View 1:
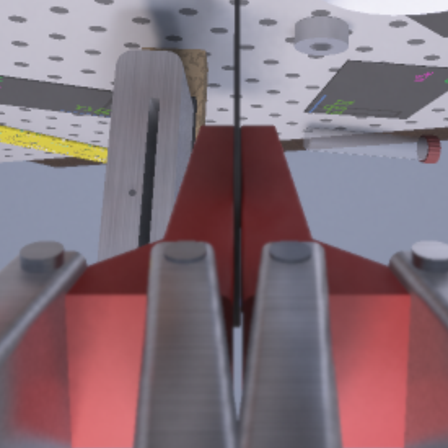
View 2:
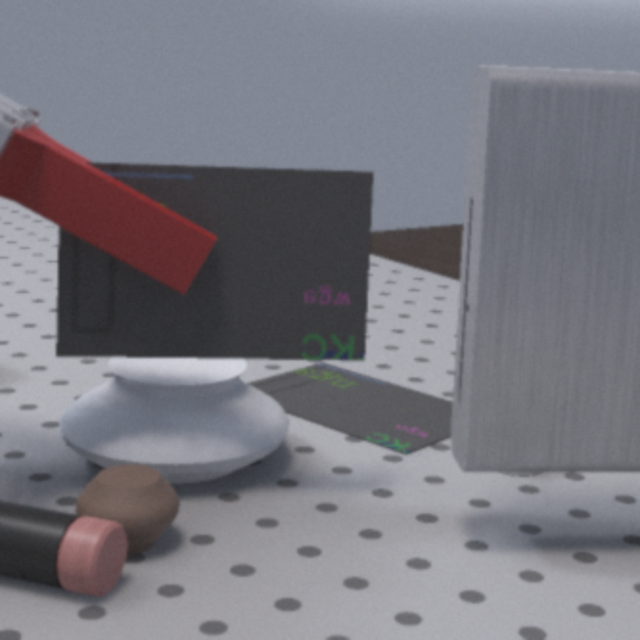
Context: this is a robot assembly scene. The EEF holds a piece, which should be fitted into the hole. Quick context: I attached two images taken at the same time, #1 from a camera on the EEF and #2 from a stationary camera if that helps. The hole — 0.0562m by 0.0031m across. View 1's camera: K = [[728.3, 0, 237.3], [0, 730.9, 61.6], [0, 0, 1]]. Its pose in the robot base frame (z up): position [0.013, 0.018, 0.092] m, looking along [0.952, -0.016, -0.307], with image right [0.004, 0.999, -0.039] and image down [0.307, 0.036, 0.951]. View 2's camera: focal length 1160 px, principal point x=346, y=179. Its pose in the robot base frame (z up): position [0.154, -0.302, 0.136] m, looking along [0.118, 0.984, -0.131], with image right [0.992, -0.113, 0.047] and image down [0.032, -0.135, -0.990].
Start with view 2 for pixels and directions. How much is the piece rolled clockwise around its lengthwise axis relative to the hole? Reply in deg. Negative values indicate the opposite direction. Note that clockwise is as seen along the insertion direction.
-2
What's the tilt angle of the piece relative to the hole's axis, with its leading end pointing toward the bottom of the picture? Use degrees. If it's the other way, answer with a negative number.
0
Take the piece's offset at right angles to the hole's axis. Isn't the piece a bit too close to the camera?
No
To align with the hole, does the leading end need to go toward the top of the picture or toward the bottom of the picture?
Down
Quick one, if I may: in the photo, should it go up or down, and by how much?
Down, 9.5 mm
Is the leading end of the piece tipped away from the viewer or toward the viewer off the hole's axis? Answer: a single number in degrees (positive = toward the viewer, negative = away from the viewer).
0
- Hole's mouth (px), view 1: x=147, y=193
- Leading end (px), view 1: x=238, y=200
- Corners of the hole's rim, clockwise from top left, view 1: x=149, y=97, x=160, y=97, x=145, y=297, x=133, y=297
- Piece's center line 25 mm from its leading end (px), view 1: x=238, y=186
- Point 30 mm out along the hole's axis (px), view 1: x=132, y=176
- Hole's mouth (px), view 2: x=465, y=303
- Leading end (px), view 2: x=369, y=266
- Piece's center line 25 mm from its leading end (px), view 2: x=280, y=264
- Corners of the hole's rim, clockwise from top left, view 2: x=470, y=197, x=473, y=198, x=460, y=408, x=457, y=405
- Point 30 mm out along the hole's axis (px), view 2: x=351, y=301
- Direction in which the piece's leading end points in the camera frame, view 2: [0.99, 0.03, 0.12]
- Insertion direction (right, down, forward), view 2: [0.99, 0.03, 0.12]
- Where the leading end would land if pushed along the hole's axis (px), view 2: x=446, y=268
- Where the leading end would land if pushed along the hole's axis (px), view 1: x=239, y=210
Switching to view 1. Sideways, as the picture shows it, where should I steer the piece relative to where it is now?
Further left
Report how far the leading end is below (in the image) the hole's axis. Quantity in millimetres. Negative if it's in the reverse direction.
4.8
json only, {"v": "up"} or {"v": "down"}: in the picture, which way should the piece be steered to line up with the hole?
{"v": "up"}
